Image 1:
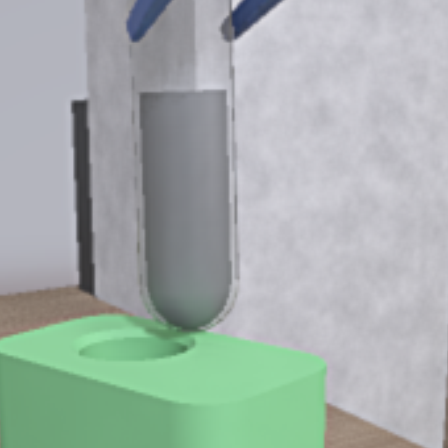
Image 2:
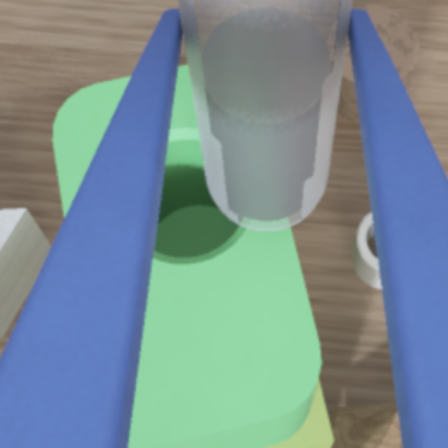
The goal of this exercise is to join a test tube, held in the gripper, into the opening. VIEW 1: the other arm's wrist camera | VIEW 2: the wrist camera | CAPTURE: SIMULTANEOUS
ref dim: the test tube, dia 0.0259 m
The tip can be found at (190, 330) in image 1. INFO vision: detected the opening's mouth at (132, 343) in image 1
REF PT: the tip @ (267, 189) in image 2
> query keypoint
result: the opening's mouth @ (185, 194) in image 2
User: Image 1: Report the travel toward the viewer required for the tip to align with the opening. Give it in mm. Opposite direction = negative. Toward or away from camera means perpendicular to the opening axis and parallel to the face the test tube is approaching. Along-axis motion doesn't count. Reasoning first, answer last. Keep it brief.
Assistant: Image 1: tip at (190, 330), opening at (132, 343)
Image 2: tip at (267, 189), opening at (185, 194)
Let g be the gap along the axis, d the offset away from image 1's camera, and s the offset to the right in image 1
s ≈ 14.8 mm
In image 1 it looks 2.8 mm out along the axis: 0.97 g + 0.26 d - 0.01 s = 2.8
In image 2 it looks 17.8 mm across the axis (right is positive): 0.72 d + 0.7 s = 17.8
Solving: g = 0.3 mm, d = 10.3 mm
So: 10.3
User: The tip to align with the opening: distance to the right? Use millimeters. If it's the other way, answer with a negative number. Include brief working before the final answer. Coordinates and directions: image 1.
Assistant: Tip at (190, 330), opening at (132, 343)
Gap along the axis ≈ 0.2 mm
Pushed straight in, it lands at (190, 331)
Its miss has a component of 57.9 px to the right
Scale that way ≈ 3.91 px/mm
Offset = 57.9 / 3.91 = 14.8 mm
So: -14.8
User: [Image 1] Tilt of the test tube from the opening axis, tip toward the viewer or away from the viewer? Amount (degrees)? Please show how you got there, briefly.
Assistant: If it were straight, the test tube would be seen about 76° from end-on
It's seen about 76° from end-on
Its tail end leans 76 - 76 = 0°
So: 0°
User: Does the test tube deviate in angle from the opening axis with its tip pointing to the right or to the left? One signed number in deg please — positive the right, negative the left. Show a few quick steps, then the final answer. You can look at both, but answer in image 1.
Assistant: Tip at (190, 330)
50 mm back along its center line: (184, 138)
If it were straight, that would be at (186, 138)
The difference has a component of 1.9 px to the left
At about 3.98 px/mm, that's 1.9 / 3.98 = 0.5 mm
Its tail end leans asin(0.5 / 50) = 1° that way, so its tip points to the right
So: 1
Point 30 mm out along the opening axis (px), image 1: (128, 225)
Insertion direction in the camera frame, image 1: [0.03, 0.96, 0.28]
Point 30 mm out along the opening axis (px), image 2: (174, 144)
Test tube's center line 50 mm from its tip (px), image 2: (266, 94)
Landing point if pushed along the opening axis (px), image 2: (267, 189)
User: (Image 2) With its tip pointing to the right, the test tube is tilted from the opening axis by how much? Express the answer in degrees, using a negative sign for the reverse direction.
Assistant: 0
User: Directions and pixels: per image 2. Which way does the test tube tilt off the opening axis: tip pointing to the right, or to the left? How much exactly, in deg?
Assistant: 0°
